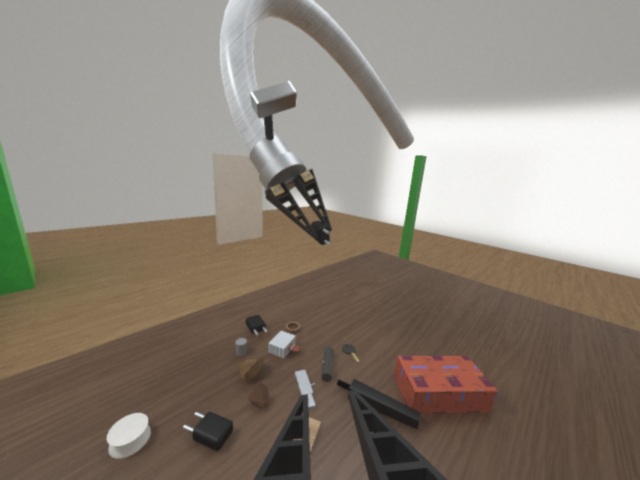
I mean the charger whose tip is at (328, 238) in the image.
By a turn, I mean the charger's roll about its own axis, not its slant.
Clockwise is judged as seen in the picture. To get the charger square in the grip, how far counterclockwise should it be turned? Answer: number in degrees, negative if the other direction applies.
13

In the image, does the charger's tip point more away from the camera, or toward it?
Toward

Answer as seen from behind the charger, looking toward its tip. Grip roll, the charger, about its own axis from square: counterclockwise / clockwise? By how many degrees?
13 deg counterclockwise
